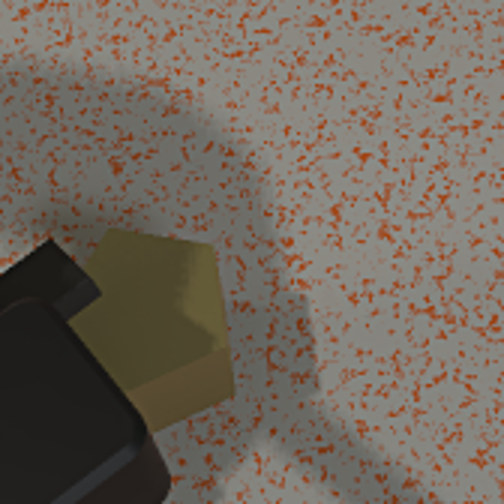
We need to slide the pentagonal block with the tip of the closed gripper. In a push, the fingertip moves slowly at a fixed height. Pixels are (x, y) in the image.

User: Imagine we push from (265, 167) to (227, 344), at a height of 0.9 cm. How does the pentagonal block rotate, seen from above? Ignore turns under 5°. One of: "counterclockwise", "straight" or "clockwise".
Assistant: clockwise
